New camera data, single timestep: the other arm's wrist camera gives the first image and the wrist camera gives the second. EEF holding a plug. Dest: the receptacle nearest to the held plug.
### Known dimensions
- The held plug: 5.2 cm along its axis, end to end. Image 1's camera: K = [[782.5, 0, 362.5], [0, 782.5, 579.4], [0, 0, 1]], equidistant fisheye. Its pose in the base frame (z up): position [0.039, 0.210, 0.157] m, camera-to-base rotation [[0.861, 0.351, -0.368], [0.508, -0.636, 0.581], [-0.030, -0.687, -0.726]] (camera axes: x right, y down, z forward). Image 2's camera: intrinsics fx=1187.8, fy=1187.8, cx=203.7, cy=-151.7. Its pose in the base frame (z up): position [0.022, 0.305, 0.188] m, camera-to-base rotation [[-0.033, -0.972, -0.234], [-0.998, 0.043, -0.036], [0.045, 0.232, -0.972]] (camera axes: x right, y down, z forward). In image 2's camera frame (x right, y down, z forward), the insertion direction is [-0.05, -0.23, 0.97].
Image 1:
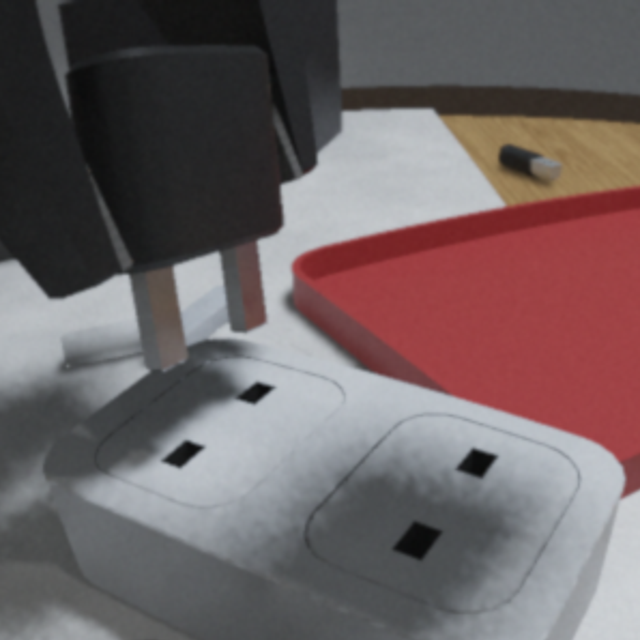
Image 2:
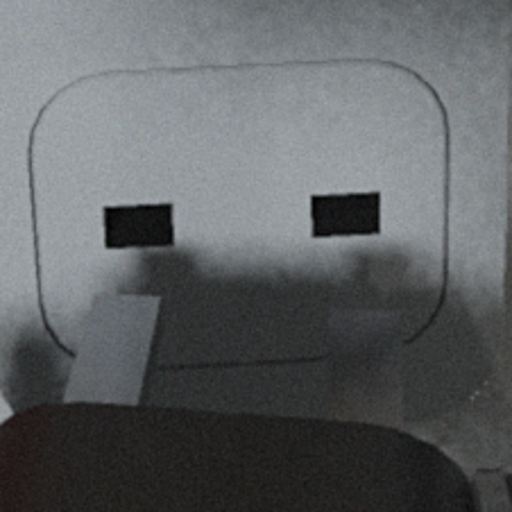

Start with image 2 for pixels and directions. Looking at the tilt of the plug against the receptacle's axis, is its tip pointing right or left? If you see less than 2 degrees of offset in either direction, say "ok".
right
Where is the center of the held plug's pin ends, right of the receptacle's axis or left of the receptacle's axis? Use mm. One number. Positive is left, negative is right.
+0.9
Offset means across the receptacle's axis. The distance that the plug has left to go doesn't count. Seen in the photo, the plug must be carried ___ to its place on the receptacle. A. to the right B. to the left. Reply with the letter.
A
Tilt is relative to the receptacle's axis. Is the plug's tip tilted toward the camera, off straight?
Yes.
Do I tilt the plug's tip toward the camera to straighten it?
No.
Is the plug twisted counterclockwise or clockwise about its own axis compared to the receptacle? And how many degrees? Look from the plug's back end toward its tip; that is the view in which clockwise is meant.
0 degrees
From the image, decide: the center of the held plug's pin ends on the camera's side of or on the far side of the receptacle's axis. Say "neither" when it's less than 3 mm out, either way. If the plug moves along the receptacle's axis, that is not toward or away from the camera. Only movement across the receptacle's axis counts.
neither
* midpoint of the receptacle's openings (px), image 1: (221, 421)
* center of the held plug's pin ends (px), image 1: (210, 346)
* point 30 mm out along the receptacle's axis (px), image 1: (197, 276)
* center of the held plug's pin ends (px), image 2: (245, 314)
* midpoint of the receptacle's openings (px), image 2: (242, 220)
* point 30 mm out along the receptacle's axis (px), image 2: (270, 417)
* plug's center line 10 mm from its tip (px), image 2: (234, 402)
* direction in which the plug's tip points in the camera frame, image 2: [0.13, -0.39, 0.91]
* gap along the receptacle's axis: 15.8 mm
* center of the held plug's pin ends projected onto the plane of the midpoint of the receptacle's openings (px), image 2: (234, 223)
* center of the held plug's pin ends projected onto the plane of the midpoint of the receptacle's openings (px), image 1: (222, 419)
